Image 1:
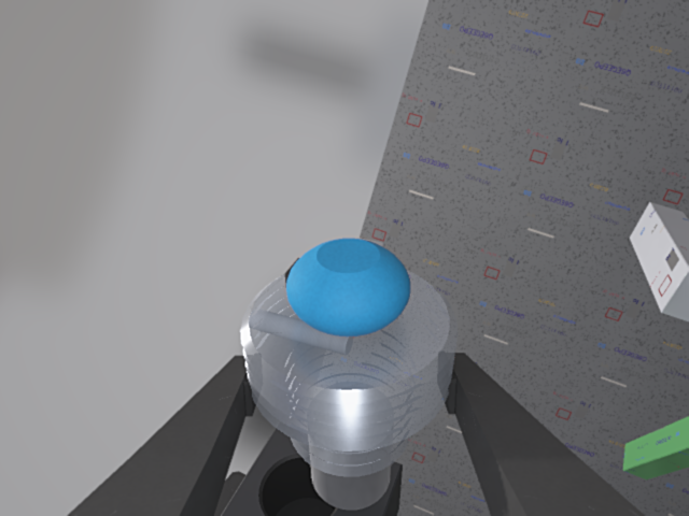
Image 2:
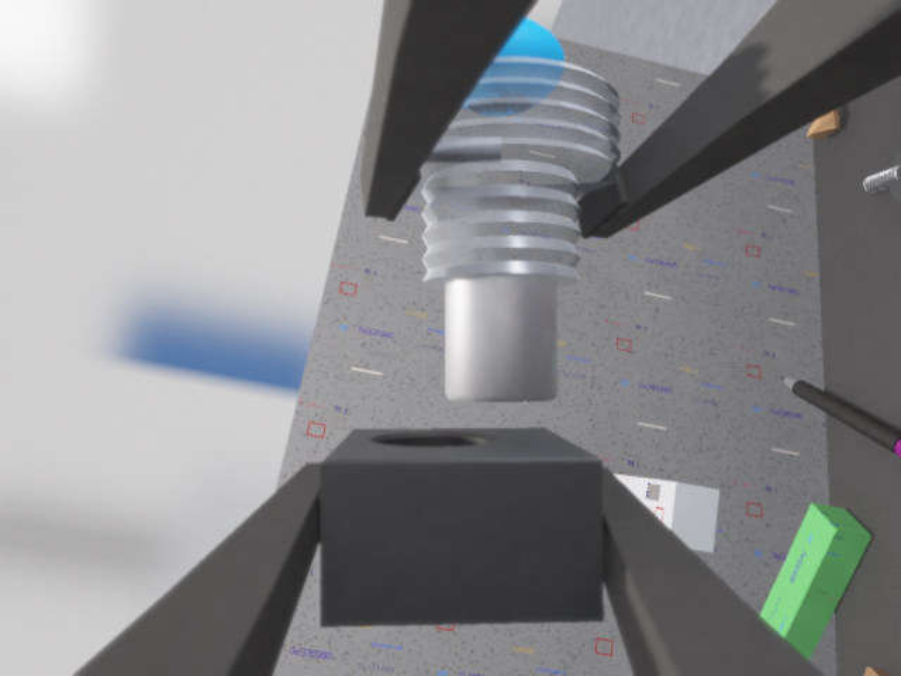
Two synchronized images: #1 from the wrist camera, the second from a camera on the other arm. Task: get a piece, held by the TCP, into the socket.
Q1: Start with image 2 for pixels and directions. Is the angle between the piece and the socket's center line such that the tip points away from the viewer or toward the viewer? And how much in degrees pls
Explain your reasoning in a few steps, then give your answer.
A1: Tip at (501, 398)
50 mm back along its center line: (500, 182)
If it were straight, that would be at (500, 182)
The difference has a component of 0.0 px away from the viewer
At about 1.15 px/mm, that's 0.0 / 1.15 = 0.0 mm
Its rear end leans asin(0.0 / 50) = 0° that way
=> 0 degrees
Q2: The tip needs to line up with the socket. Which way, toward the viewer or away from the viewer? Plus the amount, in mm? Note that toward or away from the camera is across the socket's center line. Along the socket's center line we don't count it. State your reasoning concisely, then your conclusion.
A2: Image 2: tip at (501, 398), socket at (434, 438)
Image 1: tip at (351, 474), socket at (301, 489)
Let g be the gap along the axis, d the offset away from image 2's camera, and s the offset to the right in image 2
s ≈ 15.0 mm
In image 2 it looks 8.9 mm out along the axis: 0.99 g + 0.12 d - 0.01 s = 8.9
In image 1 it looks 2.1 mm out along the axis: 0.53 g + 0.68 d - 0.5 s = 2.1
Solving: g = 8.2 mm, d = 7.7 mm
=> 7.7 mm toward
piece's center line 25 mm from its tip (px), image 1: (350, 424)
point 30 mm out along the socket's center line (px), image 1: (294, 432)
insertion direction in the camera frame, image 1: [0.02, 0.83, 0.56]
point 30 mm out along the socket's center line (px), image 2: (434, 301)
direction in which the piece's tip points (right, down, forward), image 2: [0.00, 1.00, -0.03]
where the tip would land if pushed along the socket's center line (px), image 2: (501, 434)
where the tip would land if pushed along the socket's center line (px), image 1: (351, 488)
